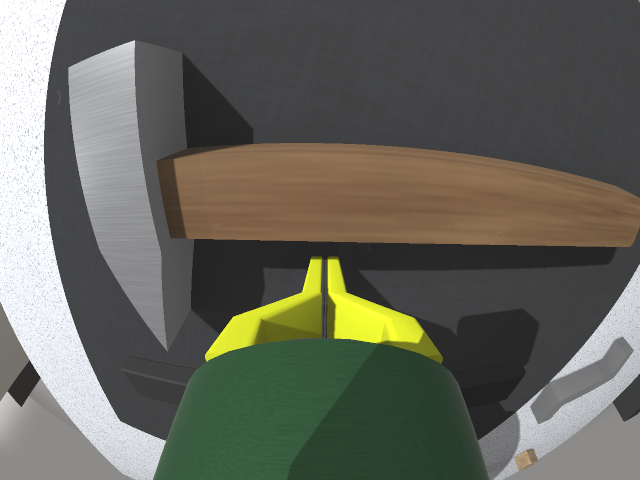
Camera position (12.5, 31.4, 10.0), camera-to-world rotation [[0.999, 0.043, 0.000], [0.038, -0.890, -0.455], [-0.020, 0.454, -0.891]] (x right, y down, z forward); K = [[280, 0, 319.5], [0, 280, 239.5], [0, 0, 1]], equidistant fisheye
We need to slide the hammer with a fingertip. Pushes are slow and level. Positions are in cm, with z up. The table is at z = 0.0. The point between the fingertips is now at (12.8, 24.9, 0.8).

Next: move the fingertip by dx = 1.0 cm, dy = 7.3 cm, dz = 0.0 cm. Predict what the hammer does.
It slides, and turns counterclockwise by about 40° (seen from above).
